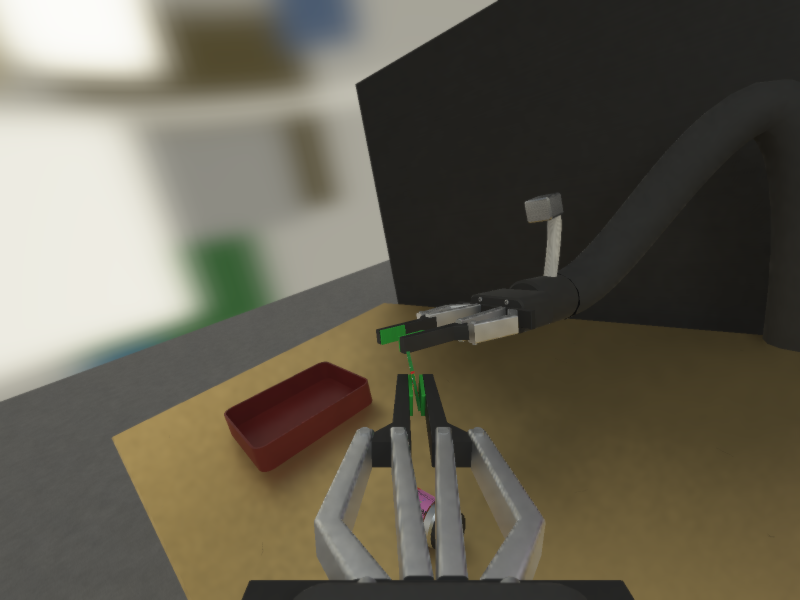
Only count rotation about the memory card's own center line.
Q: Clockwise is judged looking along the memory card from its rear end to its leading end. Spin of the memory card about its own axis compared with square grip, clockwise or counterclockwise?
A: counterclockwise
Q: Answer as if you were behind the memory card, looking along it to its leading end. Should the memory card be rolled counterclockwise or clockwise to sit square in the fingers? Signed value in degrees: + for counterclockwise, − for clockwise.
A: -11
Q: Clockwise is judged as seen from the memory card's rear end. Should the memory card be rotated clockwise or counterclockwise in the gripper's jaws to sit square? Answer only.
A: clockwise
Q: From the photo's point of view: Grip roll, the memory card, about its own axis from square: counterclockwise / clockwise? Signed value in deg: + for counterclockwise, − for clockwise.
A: +11
